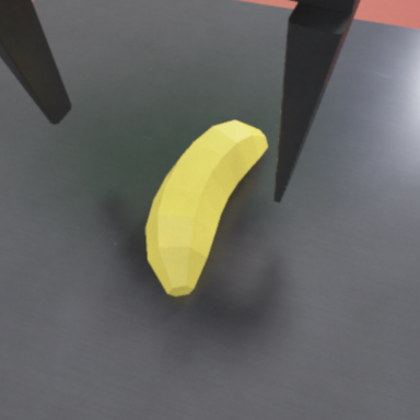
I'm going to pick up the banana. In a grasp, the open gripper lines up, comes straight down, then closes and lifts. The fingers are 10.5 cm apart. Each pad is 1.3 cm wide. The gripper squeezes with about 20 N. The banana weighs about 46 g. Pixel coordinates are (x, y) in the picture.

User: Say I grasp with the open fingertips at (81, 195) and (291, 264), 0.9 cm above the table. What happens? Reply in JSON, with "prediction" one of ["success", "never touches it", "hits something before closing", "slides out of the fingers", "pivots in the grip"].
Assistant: {"prediction": "success"}
